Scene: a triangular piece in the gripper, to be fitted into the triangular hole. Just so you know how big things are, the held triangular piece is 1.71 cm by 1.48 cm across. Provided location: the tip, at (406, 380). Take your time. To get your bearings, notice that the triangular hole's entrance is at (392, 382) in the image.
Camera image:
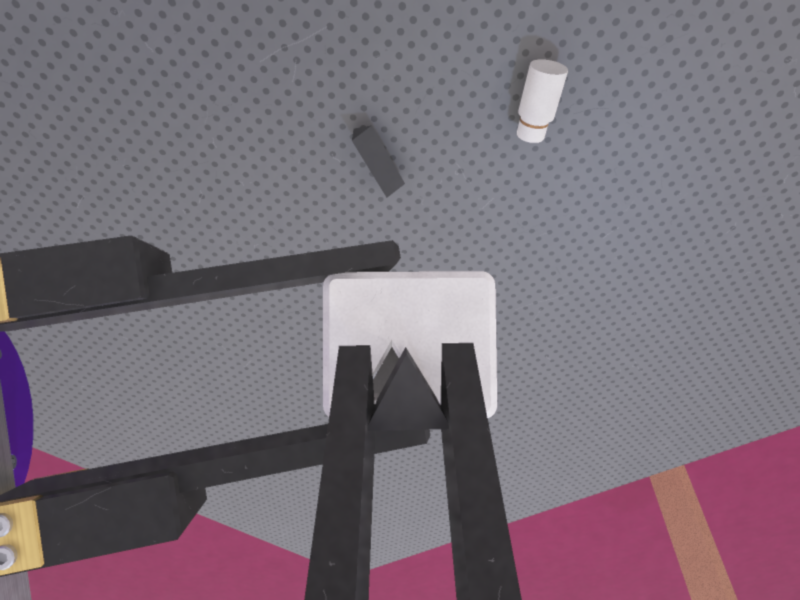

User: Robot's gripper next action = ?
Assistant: Move the triangular piece 0.4 cm left. Then guide it straight in.
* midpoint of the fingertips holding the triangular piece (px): (406, 378)
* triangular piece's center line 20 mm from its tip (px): (406, 388)
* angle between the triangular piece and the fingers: 37°
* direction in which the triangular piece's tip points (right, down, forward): [0.01, 0.05, 1.00]
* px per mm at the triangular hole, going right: 3.5
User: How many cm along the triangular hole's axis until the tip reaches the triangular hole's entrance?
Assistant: Unclear from nearly end-on: probably 0 to 0.7 cm. A look from the side would help.
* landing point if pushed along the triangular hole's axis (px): (406, 380)
